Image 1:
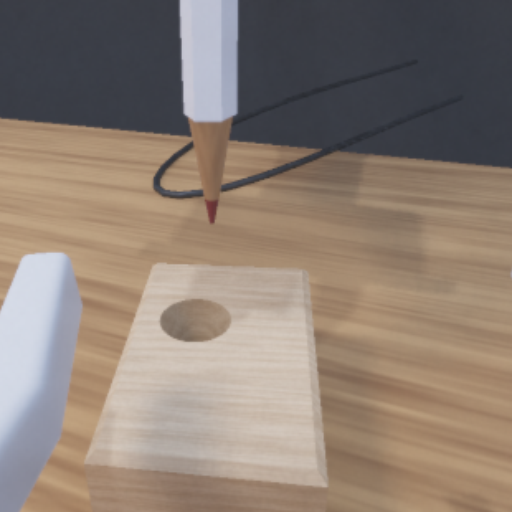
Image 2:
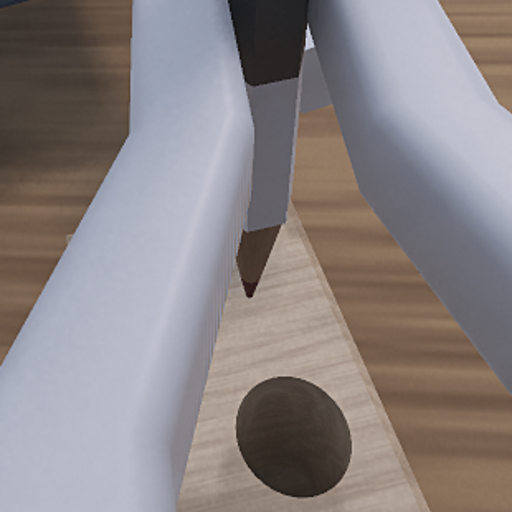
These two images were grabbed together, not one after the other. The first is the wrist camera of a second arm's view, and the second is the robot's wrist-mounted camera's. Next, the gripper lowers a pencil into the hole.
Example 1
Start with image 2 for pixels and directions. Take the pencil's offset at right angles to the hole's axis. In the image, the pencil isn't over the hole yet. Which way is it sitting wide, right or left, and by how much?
Left, 8.0 mm
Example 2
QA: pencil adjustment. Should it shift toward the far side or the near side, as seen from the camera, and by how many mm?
Near side, 4.4 mm
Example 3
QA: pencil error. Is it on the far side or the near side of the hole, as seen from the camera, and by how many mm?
Far side, 4.4 mm
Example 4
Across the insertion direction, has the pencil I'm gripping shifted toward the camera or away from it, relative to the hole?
It has shifted away from the camera.
